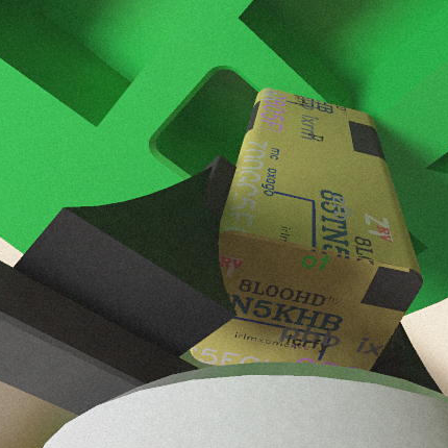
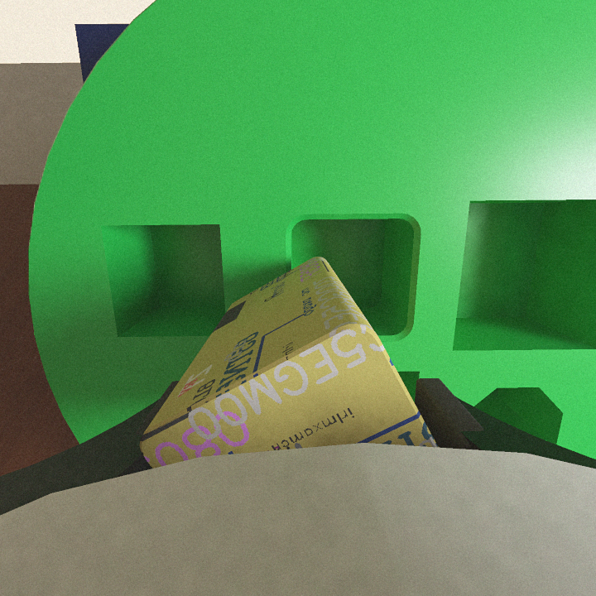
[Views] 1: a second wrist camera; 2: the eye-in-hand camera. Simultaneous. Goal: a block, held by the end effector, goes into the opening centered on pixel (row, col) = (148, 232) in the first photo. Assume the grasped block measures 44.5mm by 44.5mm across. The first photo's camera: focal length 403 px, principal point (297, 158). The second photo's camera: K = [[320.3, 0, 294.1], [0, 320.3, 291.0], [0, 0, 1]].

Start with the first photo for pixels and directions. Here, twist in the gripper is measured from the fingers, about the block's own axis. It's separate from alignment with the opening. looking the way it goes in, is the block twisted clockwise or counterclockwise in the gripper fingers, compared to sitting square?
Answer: counterclockwise
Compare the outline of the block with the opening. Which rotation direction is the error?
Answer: Counterclockwise
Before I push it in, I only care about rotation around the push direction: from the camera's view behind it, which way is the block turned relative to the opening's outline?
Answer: Counterclockwise
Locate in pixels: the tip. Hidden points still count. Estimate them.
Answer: (303, 151)
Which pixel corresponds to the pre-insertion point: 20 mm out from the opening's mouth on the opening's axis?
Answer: (223, 175)
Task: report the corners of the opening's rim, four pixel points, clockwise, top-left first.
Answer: (223, 63), (318, 148), (240, 215), (147, 148)
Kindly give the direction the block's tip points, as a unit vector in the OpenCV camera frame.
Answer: [0.03, -0.51, 0.86]
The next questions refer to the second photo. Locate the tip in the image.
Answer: (300, 326)
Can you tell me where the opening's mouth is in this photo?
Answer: (351, 281)
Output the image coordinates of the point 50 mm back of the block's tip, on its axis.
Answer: (304, 393)
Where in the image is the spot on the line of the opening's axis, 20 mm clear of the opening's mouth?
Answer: (362, 293)
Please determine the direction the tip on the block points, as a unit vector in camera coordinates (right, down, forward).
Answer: [0.00, -0.24, 0.97]
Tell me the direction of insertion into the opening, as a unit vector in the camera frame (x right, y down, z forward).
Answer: [0.00, -0.24, 0.97]
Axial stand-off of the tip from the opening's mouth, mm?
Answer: 0.2 mm
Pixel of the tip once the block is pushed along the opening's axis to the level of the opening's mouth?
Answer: (300, 326)
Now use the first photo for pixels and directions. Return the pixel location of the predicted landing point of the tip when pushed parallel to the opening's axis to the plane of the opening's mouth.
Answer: (303, 150)
